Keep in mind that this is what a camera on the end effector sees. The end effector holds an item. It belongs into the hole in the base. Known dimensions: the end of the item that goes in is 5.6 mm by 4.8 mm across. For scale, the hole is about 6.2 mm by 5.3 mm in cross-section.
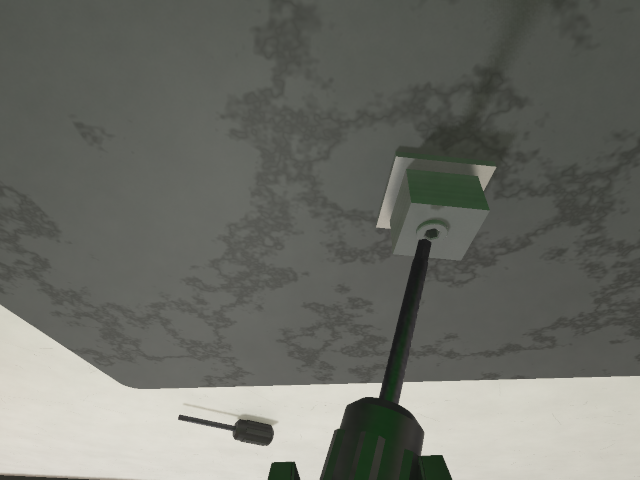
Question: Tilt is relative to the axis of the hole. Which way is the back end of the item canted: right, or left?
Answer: It's canted left.
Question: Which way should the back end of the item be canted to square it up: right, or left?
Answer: It should be canted right.
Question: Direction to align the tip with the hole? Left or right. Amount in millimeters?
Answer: Right, 3.3 mm
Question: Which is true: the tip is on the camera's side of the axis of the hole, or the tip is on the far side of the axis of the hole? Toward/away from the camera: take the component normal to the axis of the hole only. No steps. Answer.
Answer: Camera's side
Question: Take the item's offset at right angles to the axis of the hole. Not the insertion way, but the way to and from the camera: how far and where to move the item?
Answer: 6.5 mm farther from the camera
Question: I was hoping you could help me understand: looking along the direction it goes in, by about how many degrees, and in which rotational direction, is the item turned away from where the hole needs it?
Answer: 10° counterclockwise
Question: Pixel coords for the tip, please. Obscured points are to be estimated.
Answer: (424, 242)
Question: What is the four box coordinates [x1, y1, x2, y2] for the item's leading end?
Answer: [418, 238, 431, 247]
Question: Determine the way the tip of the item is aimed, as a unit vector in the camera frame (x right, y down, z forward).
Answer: [0.34, -0.71, 0.62]
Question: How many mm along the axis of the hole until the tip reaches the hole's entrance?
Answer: 9.4 mm
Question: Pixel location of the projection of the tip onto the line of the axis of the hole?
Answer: (435, 252)
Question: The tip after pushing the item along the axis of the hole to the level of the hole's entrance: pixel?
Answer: (421, 224)
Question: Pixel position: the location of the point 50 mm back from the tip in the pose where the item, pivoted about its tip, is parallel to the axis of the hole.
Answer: (446, 372)
